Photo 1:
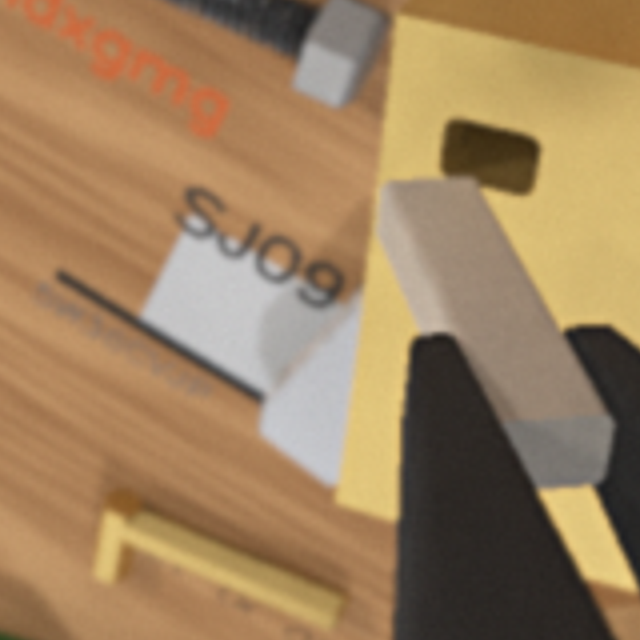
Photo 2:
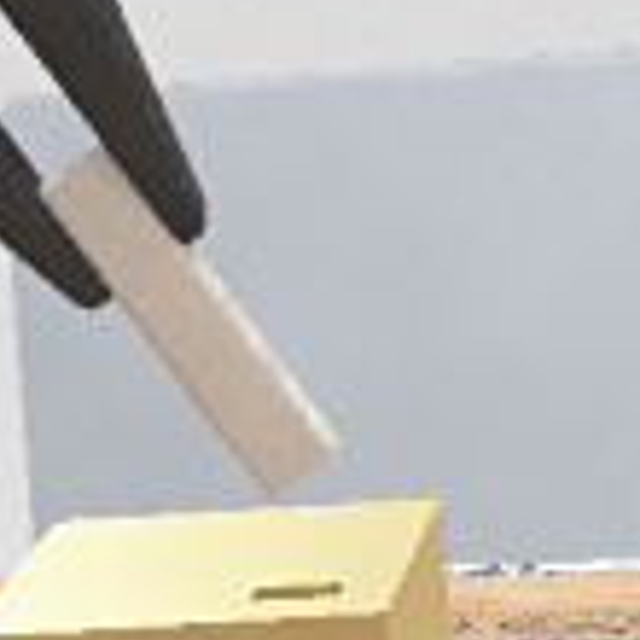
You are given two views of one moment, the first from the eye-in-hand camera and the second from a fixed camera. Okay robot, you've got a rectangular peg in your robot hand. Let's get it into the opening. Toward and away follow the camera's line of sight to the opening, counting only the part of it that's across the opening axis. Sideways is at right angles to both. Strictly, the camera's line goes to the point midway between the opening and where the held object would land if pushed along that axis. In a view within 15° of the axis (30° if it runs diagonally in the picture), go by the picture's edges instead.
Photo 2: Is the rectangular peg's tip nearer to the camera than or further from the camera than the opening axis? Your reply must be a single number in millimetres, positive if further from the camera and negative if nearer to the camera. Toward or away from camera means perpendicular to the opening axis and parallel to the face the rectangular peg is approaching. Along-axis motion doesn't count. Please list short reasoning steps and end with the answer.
Photo 2: tip at (303, 470), opening at (296, 592)
Photo 1: tip at (427, 209), opening at (489, 157)
Let g be the gap along the axis, d the offset away from photo 2's camera, and s the offset to the right in photo 2
s ≈ 1.6 mm
In photo 2 it looks 10.9 mm out along the axis: 0.98 g + 0.2 d = 10.9
In photo 1 it looks 5.9 mm out along the axis: 0.54 g + 0.74 d + 0.4 s = 5.9
Solving: g = 11.4 mm, d = -1.2 mm
Answer: -1.2
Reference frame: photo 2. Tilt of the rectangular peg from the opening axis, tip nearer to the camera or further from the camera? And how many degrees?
further, 3°
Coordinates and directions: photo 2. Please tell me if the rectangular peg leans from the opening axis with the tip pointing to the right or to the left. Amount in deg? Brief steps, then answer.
Tip at (303, 470)
30 mm back along its center line: (105, 206)
If it were straight, that would be at (273, 141)
The difference has a component of 173.3 px to the left
At about 11.14 px/mm, that's 173.3 / 11.14 = 15.6 mm
Its tail end leans asin(15.6 / 30) = 31° that way, so its tip points to the right
Answer: right, 31°
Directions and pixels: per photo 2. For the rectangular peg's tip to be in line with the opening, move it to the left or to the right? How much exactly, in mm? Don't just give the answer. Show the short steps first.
Tip at (303, 470), opening at (296, 592)
Gap along the axis ≈ 11.3 mm
Pushed straight in, it lands at (314, 592)
Its miss has a component of 18.1 px to the right
Scale that way ≈ 11.03 px/mm
Offset = 18.1 / 11.03 = 1.6 mm
Answer: left, 1.6 mm
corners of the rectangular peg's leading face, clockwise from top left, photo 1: (381, 179), (479, 176), (472, 238), (375, 242)
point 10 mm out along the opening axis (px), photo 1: (452, 216)
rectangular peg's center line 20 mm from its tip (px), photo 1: (491, 337)
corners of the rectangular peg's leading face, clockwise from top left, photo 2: (270, 485), (339, 437), (336, 453), (266, 502)
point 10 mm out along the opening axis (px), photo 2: (286, 483)
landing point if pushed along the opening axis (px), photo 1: (470, 143)
